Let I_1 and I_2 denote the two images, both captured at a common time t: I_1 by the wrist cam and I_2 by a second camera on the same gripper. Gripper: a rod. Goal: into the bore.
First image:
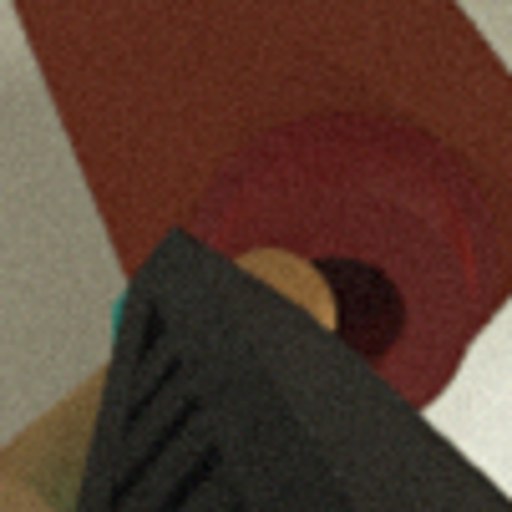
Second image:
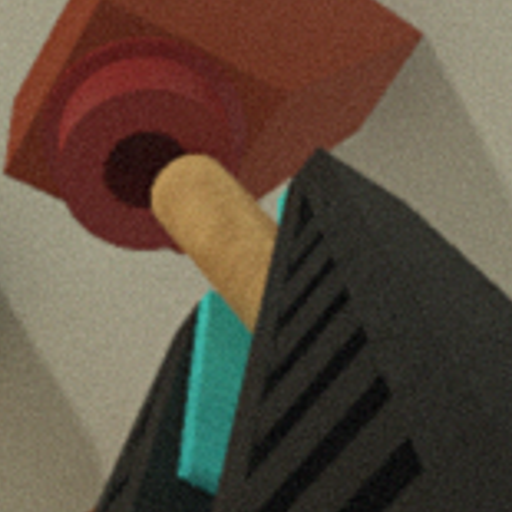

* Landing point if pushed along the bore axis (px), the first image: [279, 293]
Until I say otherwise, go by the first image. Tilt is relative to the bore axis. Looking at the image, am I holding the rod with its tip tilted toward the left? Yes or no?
No
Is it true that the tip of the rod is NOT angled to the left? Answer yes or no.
yes
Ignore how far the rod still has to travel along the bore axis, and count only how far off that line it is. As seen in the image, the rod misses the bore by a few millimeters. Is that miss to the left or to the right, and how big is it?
To the left, 4.3 mm
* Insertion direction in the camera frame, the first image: [0.16, -0.51, 0.84]
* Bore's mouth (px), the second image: [148, 172]
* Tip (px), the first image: [276, 308]
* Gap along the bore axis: 2.5 mm
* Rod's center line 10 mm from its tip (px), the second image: [228, 236]
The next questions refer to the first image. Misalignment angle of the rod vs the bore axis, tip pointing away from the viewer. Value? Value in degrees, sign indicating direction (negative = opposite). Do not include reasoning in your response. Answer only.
0.0
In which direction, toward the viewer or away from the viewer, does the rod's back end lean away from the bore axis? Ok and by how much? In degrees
0.0°
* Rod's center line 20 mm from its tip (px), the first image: [144, 424]
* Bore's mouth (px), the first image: [337, 316]
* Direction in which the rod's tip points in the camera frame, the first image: [0.46, -0.43, 0.78]
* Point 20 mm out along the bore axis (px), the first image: [316, 457]
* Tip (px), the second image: [189, 192]
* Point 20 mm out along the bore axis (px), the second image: [159, 267]
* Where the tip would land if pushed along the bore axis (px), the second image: [187, 181]
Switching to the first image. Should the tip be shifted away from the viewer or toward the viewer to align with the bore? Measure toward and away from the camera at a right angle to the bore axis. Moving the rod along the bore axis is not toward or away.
Away
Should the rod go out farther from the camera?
Yes
